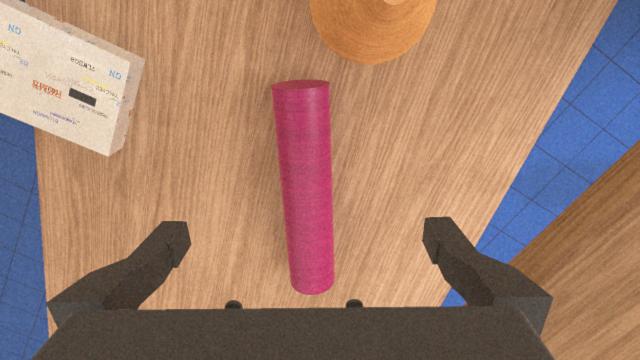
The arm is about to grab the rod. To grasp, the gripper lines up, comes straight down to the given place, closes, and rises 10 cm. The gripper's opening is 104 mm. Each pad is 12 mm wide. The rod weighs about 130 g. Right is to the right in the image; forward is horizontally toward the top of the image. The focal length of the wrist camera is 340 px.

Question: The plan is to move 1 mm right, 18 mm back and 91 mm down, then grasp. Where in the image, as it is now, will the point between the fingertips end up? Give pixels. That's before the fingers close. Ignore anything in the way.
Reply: [313, 180]

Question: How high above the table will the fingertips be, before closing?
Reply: 12 mm

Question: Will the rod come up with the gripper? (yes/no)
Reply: yes
